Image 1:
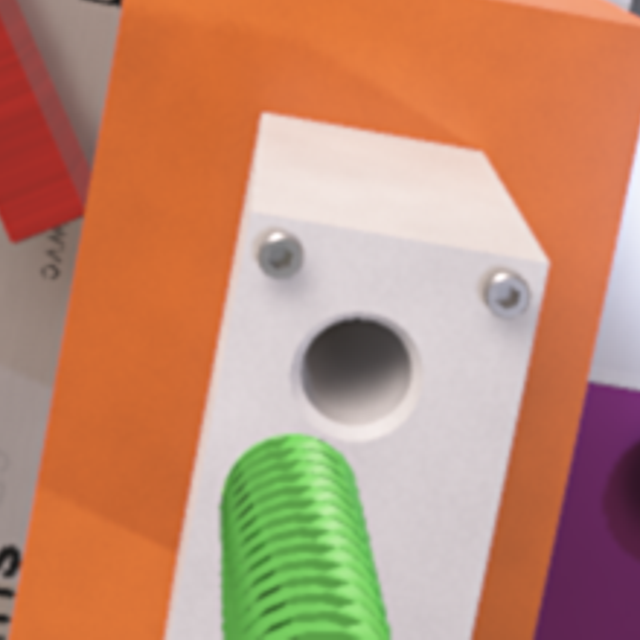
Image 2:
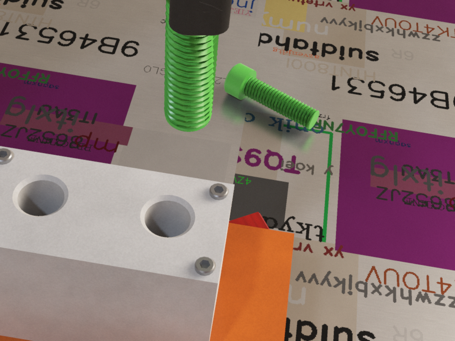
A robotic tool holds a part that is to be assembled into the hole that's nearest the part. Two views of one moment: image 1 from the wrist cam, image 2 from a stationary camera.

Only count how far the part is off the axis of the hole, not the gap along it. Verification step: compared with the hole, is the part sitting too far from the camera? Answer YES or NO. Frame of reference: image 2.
YES
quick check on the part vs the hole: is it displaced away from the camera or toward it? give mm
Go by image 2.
away from the camera, 10 mm
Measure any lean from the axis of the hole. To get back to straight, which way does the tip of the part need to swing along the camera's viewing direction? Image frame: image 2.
Toward the camera
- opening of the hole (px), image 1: (356, 376)
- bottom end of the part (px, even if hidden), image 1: (288, 495)
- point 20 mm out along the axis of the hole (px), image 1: (364, 442)
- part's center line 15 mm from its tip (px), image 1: (298, 576)
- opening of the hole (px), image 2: (167, 216)
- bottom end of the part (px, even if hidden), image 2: (187, 114)
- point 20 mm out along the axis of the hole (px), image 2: (169, 180)
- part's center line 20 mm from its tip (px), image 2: (190, 72)
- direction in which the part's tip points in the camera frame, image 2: [-0.08, 0.60, 0.80]
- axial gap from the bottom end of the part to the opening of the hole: 42 mm
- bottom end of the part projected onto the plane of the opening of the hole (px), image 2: (181, 195)
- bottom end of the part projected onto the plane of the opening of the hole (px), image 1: (289, 343)
